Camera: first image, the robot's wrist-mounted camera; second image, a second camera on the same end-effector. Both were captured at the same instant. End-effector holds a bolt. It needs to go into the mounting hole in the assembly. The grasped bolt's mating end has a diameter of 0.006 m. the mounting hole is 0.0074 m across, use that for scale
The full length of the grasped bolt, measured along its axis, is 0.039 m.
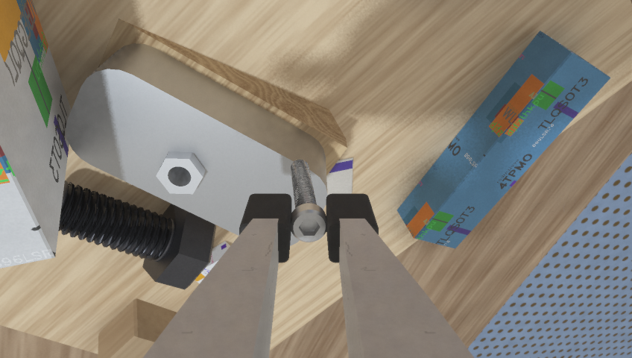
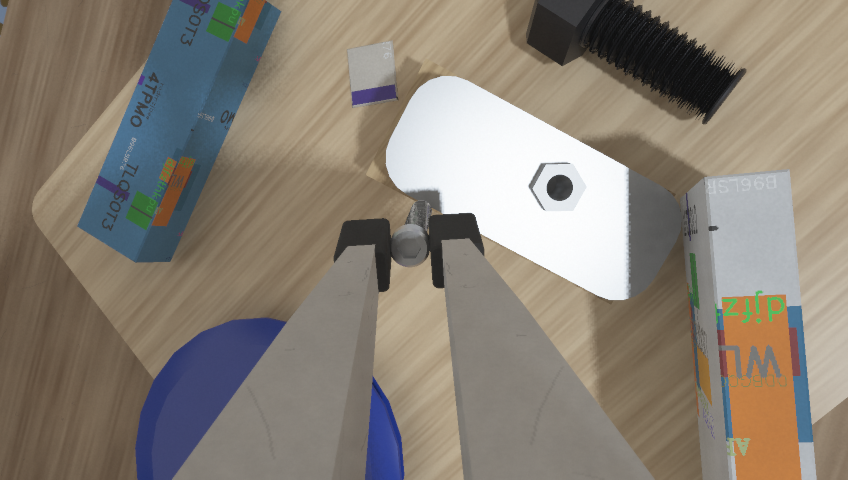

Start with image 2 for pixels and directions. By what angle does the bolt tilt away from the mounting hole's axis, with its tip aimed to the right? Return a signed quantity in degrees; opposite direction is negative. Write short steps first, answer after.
Tip at (421, 210)
30 mm back along its center line: (412, 238)
If it were straight, that would be at (421, 222)
The difference has a component of 9.1 px to the left
At about 4.23 px/mm, that's 9.1 / 4.23 = 2.2 mm
Its back end leans asin(2.2 / 30) = 4° that way, so its tip points to the right
So: 4
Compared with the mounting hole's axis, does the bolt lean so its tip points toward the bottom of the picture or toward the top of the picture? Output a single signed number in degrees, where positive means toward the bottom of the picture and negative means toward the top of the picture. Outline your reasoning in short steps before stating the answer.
Tip at (421, 210)
30 mm back along its center line: (412, 238)
If it were straight, that would be at (421, 222)
The difference has a component of 15.3 px toward the bottom of the picture
At about 4.19 px/mm, that's 15.3 / 4.19 = 3.7 mm
Its back end leans asin(3.7 / 30) = 7° that way, so its tip points toward the top of the picture
So: -7
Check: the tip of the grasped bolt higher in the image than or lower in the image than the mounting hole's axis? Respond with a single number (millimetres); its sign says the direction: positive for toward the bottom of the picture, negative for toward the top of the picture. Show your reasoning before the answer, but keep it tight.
Tip at (421, 210), mounting hole at (559, 187)
Gap along the axis ≈ 0.5 mm
Pushed straight in, it lands at (421, 209)
Its miss has a component of 22.2 px toward the bottom of the picture
Scale that way ≈ 3.58 px/mm
Offset = 22.2 / 3.58 = 6.2 mm
So: 6.2
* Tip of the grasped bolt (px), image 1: (299, 167)
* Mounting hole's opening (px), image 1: (179, 176)
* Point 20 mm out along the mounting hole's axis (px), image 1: (164, 211)
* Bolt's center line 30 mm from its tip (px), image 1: (306, 210)
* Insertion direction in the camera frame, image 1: [0.00, -0.50, 0.86]
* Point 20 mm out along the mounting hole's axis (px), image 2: (575, 193)
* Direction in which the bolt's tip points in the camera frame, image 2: [0.08, -0.26, 0.96]
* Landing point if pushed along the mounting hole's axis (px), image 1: (299, 166)
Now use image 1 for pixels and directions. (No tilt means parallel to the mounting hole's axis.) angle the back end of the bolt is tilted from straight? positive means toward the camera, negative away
+8°
